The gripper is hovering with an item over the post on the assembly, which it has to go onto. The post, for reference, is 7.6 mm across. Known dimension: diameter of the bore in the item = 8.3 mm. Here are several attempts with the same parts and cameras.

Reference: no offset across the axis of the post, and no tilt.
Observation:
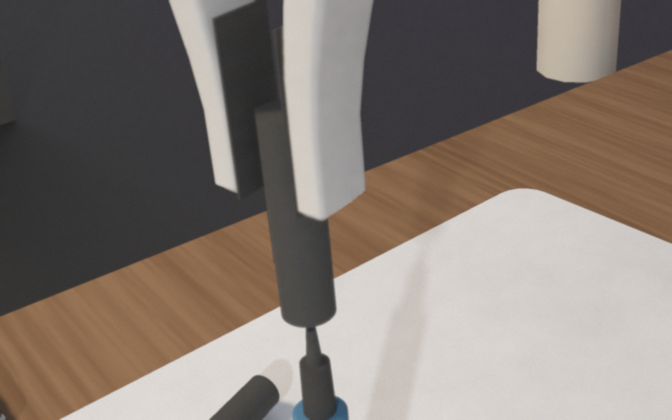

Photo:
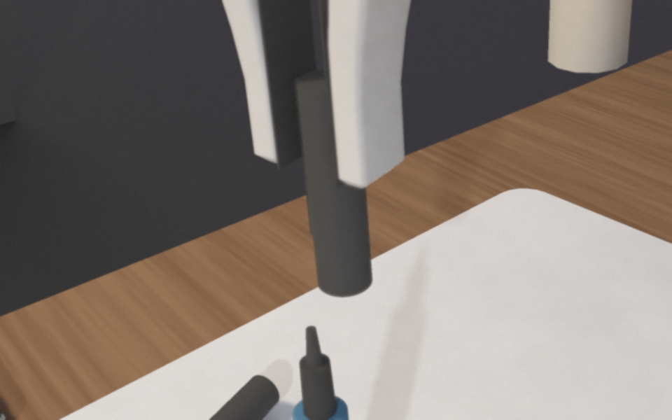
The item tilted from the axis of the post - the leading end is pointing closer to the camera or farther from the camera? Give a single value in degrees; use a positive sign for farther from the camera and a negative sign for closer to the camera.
0
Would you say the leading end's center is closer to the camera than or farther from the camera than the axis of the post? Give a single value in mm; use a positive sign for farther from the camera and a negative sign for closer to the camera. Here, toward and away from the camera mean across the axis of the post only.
4.4
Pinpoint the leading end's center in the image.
(345, 282)
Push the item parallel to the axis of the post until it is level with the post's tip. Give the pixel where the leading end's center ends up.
(347, 313)
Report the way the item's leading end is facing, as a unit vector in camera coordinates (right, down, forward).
[0.08, 0.87, 0.48]

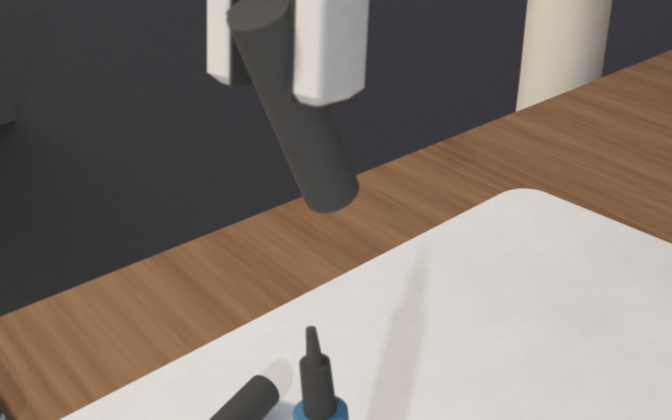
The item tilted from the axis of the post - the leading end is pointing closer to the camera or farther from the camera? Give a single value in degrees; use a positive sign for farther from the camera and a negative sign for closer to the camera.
14
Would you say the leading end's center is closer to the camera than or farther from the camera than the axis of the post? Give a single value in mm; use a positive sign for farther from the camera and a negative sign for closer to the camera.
8.7
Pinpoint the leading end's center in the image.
(332, 193)
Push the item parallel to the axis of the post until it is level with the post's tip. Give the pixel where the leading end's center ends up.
(342, 302)
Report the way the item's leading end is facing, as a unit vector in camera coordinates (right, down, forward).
[0.28, 0.69, 0.67]
